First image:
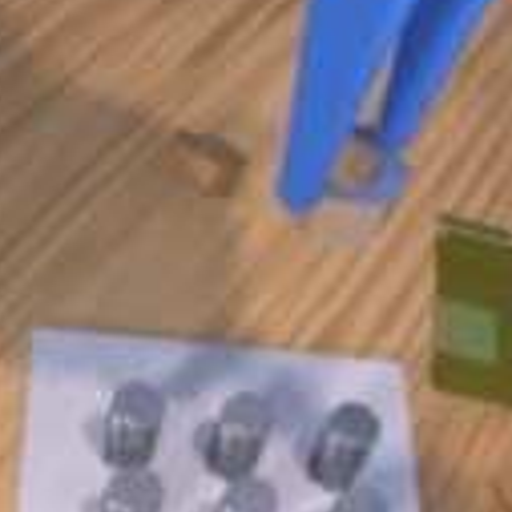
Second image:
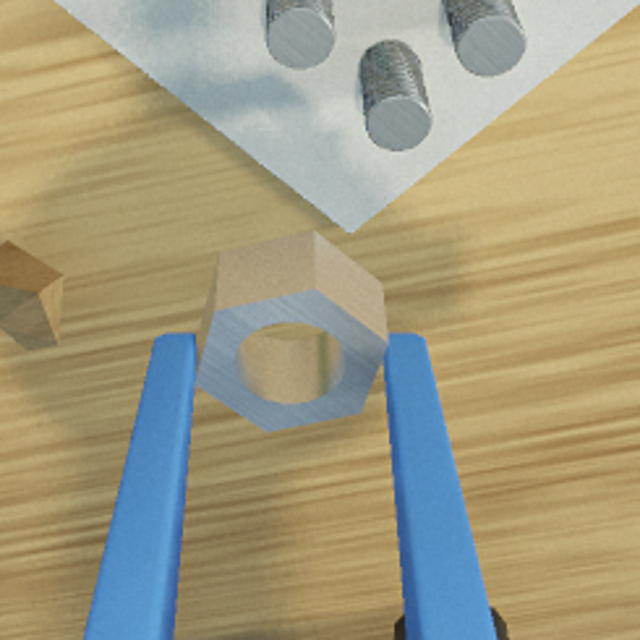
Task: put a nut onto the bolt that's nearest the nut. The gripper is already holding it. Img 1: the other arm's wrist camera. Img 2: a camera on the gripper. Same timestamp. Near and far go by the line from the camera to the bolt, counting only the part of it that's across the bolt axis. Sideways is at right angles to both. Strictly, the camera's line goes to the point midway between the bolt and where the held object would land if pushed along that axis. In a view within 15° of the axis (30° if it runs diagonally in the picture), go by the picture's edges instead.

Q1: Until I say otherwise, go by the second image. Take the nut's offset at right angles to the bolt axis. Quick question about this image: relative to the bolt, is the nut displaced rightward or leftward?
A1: It's displaced leftward.
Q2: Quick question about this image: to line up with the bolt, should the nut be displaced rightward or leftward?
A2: It should be displaced rightward.
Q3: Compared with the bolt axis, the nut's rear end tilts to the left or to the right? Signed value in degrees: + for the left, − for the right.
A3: 0
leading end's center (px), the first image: (333, 202)
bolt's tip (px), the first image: (249, 412)
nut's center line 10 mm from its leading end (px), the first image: (344, 171)
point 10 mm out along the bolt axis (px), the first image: (257, 393)
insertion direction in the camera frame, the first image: [-0.10, 0.51, 0.86]
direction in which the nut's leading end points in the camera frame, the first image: [-0.10, 0.51, 0.86]
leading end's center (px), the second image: (290, 302)
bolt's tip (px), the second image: (300, 40)
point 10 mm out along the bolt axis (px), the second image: (300, 61)
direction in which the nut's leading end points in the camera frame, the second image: [0.00, -0.55, 0.84]
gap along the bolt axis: 88 mm
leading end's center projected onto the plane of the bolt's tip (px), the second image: (290, 40)
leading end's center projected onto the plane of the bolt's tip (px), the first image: (255, 408)
